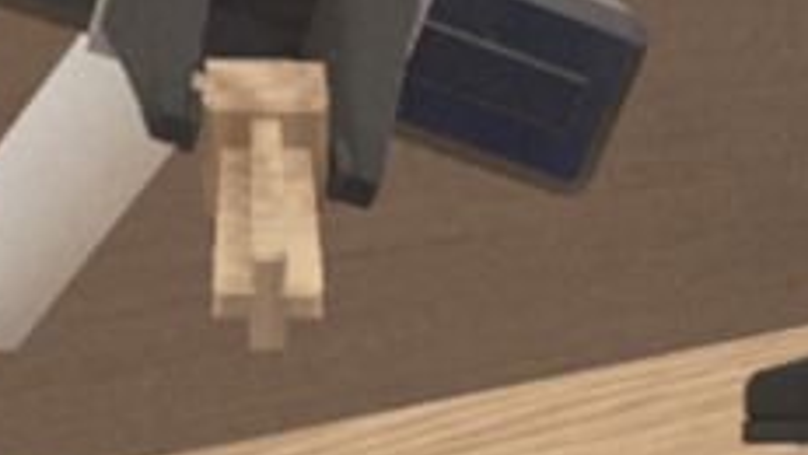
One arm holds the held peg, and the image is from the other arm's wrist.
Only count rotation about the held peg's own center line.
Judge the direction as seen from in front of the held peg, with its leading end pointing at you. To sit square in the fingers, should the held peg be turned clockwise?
Yes

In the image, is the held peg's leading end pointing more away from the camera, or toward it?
Toward

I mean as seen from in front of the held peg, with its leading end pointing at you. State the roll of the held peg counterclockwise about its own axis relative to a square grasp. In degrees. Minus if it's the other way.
18.8
